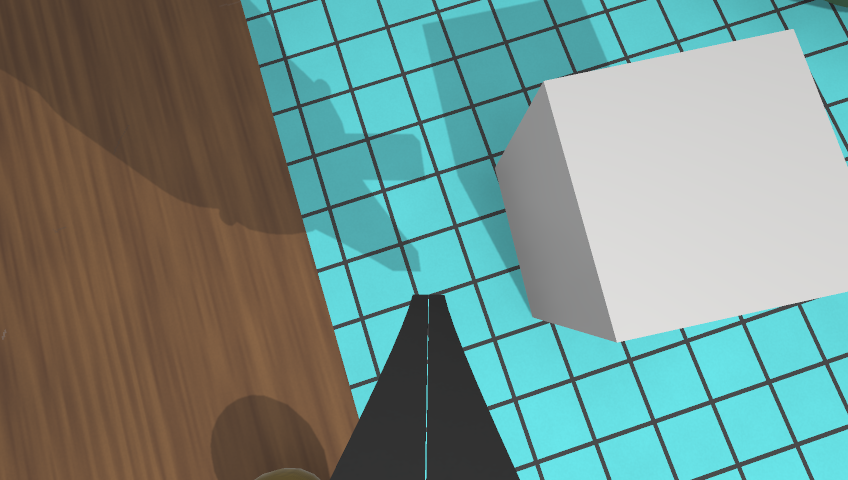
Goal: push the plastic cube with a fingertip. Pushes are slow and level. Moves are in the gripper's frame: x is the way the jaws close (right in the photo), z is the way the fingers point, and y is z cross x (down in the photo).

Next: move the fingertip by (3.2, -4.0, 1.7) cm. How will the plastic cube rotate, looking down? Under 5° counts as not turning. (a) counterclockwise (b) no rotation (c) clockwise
c
